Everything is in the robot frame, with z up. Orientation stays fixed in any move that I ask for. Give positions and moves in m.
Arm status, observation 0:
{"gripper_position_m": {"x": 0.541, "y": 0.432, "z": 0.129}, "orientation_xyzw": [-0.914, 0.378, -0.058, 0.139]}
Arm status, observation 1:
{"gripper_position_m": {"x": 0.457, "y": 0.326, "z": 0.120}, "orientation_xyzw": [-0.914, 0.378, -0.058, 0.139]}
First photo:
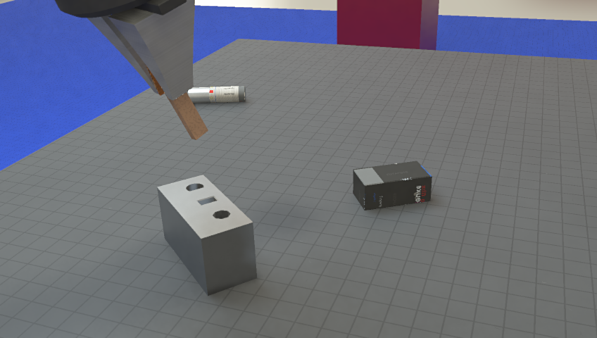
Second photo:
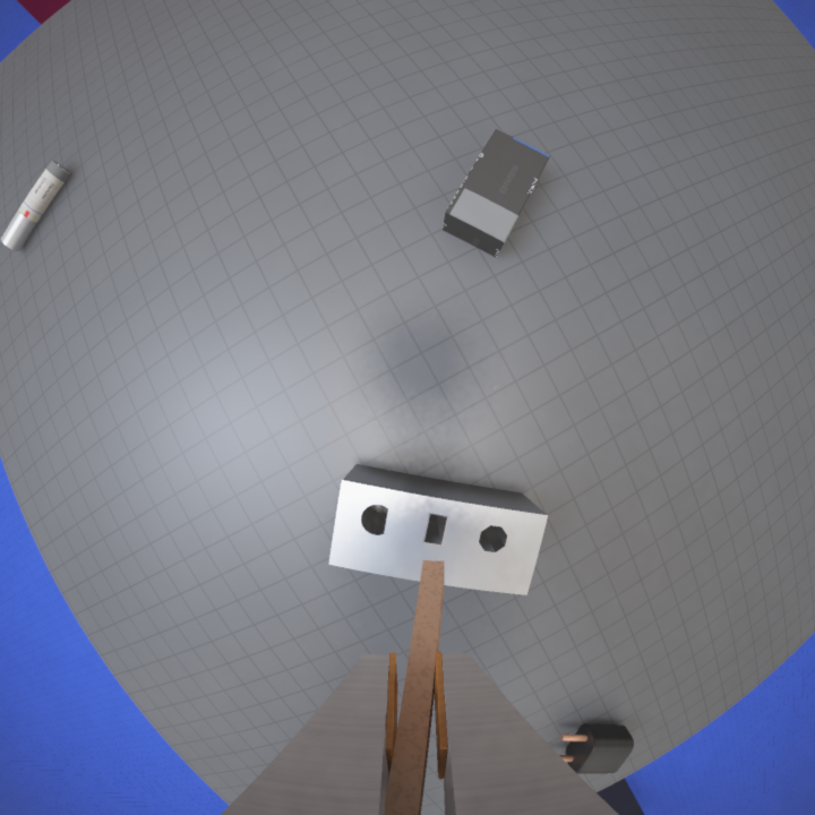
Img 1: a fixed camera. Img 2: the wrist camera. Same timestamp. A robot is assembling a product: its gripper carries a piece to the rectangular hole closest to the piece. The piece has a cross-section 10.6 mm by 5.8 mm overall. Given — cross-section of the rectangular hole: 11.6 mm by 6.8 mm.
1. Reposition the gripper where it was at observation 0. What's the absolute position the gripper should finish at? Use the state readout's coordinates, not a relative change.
{"x": 0.541, "y": 0.432, "z": 0.129}
